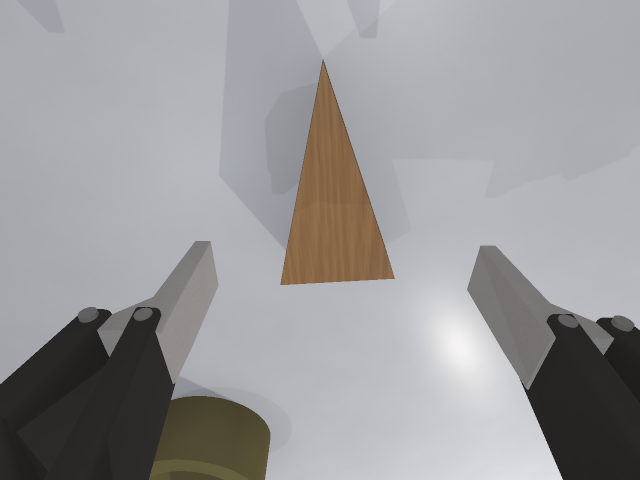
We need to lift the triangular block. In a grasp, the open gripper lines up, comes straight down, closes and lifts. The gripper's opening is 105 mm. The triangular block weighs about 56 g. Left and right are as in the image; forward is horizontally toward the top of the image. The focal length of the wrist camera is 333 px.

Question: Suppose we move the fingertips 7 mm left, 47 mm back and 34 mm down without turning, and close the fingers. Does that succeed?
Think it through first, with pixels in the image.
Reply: Open fingertips: [232, 297] and [417, 300]
Their height above the table: 22 mm
Way in: clear.
Between the pads: nothing. They close 7 mm to the side of it.
Answer: No

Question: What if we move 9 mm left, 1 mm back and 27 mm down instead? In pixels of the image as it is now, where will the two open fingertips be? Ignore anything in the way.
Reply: [211, 234] and [431, 237]

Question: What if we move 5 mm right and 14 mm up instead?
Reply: [217, 286] and [501, 291]
